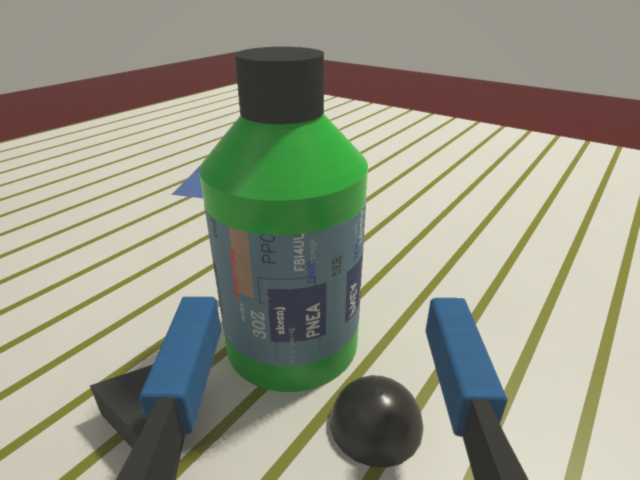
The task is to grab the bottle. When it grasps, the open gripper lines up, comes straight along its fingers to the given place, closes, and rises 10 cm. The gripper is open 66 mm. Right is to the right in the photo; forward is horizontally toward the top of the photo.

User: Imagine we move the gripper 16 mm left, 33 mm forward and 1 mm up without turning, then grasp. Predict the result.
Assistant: It's held firmly, and lifts cleanly.
